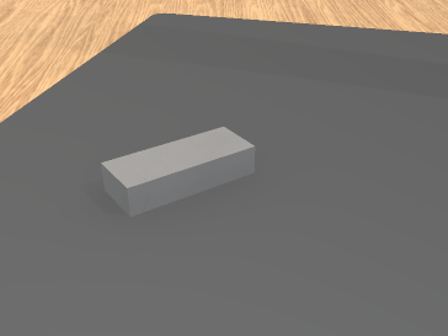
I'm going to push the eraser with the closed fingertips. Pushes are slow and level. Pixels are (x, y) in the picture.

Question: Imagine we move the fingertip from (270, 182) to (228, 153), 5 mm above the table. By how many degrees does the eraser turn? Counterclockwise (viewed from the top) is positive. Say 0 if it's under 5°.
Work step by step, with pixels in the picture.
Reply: In the picture, it goes mostly left.
The center of mass is at (181, 168).
The push's line passes above the center of mass.
Pushing left, above the center of mass, turns it counterclockwise.
Answer: 30
